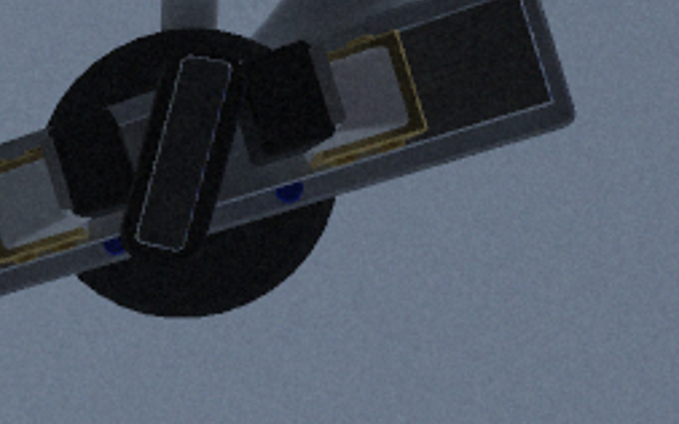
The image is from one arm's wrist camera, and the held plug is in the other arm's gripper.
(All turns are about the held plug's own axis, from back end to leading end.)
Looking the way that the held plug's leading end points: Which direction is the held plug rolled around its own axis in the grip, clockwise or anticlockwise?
Anticlockwise
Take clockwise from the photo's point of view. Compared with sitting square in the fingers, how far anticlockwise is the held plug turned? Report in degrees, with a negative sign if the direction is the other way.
-30.7
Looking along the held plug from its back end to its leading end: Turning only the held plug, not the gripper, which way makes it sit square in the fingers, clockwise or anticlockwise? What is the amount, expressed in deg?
30.7° clockwise
